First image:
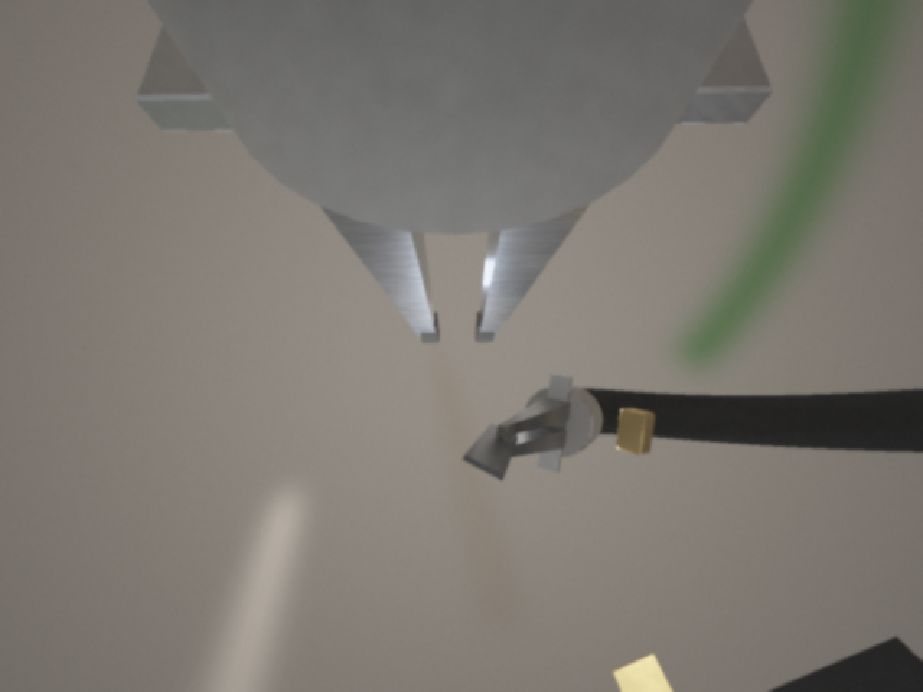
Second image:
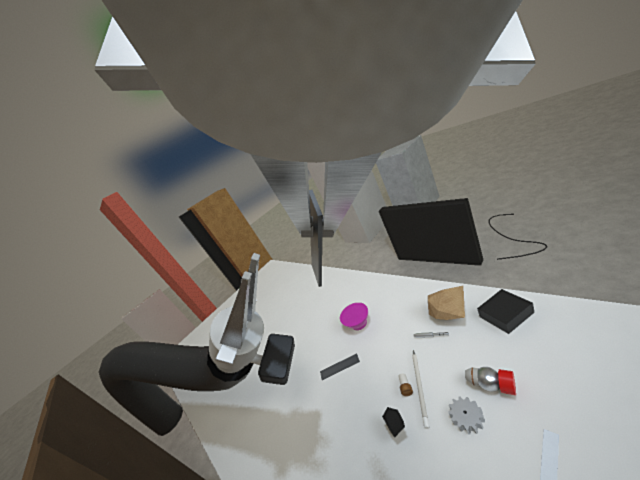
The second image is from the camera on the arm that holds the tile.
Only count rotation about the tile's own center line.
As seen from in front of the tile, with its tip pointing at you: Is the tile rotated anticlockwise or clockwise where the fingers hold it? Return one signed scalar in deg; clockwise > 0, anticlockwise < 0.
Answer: 16
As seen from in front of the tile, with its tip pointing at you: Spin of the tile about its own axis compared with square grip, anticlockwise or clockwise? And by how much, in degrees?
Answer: Clockwise, 16°
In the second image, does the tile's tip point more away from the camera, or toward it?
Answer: Away
